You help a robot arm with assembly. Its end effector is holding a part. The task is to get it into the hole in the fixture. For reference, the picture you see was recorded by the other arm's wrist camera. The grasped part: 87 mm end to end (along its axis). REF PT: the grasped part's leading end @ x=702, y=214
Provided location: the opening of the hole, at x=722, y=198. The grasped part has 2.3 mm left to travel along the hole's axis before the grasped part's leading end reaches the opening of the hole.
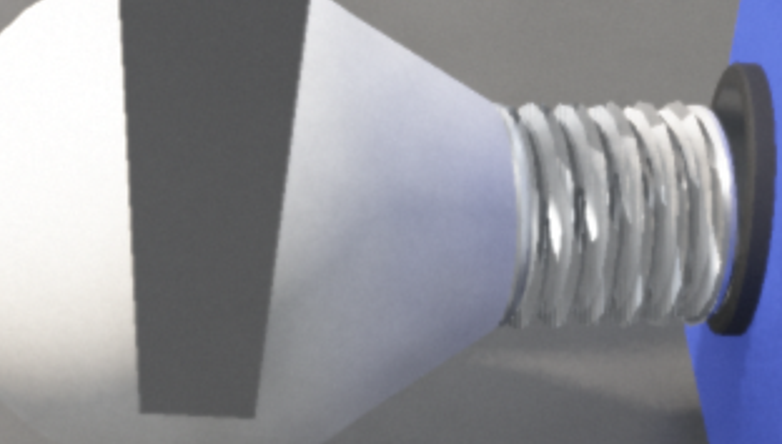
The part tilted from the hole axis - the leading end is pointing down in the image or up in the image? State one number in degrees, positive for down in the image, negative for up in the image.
-4

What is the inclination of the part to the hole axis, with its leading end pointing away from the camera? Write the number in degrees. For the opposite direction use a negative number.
+10

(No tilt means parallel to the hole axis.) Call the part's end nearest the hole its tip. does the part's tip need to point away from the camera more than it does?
no

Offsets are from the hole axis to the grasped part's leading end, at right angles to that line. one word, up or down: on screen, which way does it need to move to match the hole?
up

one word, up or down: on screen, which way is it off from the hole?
down

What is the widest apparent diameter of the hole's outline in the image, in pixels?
229 px

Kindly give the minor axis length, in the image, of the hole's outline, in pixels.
44 px

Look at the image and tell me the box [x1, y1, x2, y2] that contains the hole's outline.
[699, 84, 746, 312]

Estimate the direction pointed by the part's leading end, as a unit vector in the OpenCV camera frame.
[0.96, -0.02, 0.26]

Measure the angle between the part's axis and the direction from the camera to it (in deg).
69°

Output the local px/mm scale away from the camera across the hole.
1.7

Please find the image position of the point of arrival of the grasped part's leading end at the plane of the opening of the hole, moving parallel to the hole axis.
x=722, y=215

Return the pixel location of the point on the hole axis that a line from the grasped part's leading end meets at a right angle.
x=702, y=197

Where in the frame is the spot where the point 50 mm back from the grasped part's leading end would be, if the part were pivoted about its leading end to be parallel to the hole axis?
x=266, y=187

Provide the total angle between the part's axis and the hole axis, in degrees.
11°
